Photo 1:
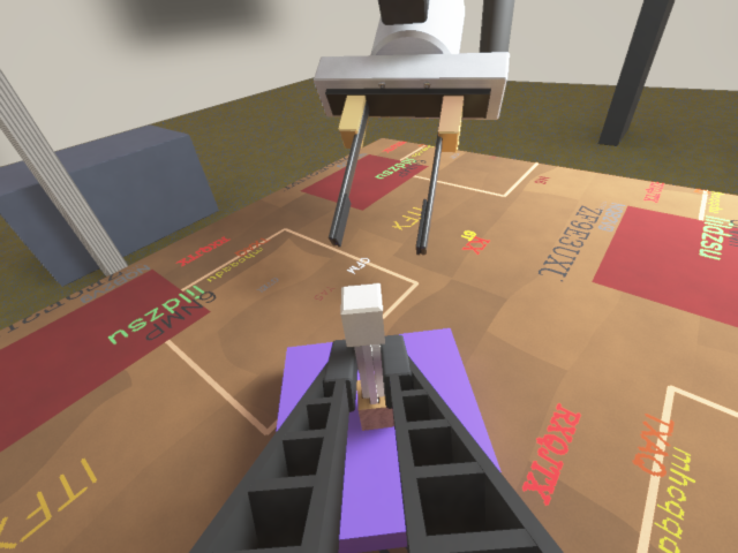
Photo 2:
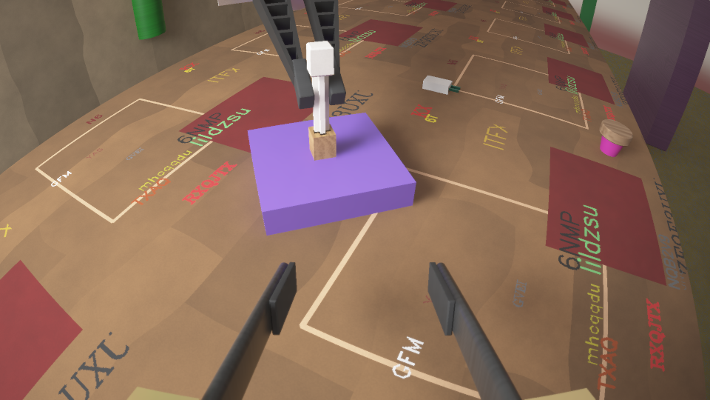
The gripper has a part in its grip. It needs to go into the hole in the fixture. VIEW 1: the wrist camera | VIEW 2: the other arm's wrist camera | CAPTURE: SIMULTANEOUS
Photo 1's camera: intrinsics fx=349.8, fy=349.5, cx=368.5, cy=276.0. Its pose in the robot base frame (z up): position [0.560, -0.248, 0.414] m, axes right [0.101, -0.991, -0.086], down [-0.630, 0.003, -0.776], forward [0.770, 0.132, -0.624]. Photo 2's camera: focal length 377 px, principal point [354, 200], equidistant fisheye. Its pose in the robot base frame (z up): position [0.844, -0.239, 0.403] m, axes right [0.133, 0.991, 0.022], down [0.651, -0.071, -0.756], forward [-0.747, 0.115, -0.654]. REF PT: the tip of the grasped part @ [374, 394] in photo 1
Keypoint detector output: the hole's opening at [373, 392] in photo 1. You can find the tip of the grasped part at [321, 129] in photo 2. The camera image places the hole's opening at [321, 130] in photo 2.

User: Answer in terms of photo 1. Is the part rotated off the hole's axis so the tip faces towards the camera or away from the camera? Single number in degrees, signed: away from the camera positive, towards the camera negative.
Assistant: 0
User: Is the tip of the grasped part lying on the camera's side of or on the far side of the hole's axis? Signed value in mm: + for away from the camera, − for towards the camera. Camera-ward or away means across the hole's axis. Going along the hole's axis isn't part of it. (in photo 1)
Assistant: -1
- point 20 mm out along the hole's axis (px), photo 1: [369, 363]
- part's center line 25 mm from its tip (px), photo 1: [368, 356]
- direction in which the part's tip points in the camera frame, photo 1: [0.09, 0.78, 0.62]
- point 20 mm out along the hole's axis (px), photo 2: [321, 101]
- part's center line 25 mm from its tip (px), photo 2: [320, 93]
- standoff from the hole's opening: 0 mm
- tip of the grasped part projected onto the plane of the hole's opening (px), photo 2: [321, 130]
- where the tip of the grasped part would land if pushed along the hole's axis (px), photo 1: [374, 394]
